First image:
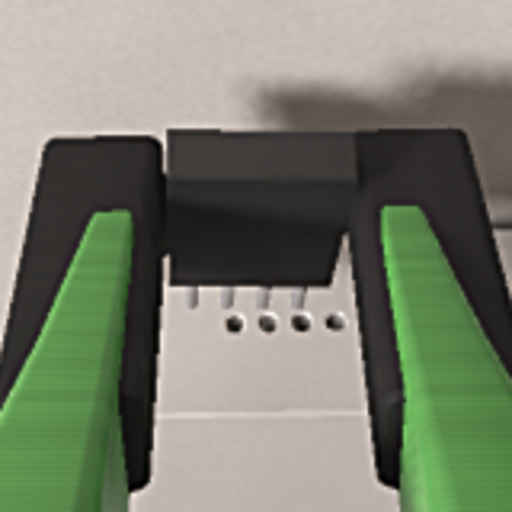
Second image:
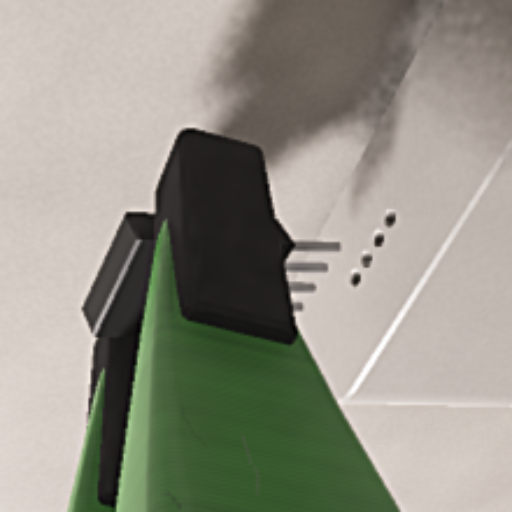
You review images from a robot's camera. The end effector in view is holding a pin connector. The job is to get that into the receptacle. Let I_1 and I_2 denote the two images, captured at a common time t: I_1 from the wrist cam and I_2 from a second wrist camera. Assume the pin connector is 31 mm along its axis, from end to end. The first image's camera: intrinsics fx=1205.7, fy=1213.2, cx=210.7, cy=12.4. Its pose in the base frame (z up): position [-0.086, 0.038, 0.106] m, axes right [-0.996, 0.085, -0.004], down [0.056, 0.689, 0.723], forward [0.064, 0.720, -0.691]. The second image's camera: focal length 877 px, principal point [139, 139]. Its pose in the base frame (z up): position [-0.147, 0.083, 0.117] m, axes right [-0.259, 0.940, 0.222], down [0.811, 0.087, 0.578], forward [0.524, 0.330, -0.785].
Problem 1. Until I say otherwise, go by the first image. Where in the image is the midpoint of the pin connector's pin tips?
[244, 302]
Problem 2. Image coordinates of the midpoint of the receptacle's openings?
[285, 322]
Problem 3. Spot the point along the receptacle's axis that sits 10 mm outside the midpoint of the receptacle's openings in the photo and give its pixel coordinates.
[285, 270]
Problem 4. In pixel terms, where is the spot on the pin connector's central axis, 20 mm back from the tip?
[254, 214]
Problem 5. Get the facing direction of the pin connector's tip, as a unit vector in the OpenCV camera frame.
[-0.02, 0.57, 0.82]
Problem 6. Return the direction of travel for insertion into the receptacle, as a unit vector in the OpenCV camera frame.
[0.04, 0.69, 0.72]
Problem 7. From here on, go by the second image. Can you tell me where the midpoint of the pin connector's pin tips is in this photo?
[318, 277]
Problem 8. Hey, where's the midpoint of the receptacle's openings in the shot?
[372, 248]
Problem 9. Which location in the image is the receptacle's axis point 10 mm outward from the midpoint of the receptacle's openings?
[306, 242]
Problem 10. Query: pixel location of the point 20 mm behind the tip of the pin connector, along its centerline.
[188, 276]
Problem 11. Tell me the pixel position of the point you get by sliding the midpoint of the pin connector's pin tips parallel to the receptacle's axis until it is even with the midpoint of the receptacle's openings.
[363, 281]
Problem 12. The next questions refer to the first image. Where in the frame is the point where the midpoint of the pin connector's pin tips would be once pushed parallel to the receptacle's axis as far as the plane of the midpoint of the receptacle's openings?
[245, 337]
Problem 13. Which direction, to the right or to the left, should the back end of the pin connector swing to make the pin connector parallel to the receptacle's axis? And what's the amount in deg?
left, 4°
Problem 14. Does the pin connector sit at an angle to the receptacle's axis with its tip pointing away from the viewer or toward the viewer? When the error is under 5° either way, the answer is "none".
away
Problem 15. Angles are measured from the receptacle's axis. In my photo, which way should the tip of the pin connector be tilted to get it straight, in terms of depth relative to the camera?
Toward the camera
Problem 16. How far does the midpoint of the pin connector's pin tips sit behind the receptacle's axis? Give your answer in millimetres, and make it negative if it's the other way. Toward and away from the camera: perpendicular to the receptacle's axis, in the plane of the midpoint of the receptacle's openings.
-1.7
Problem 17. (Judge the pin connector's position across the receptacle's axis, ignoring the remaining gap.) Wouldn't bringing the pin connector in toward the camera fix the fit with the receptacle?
No
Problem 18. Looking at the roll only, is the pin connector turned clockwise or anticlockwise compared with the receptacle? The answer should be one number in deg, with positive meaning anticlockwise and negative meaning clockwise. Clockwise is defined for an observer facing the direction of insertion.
0
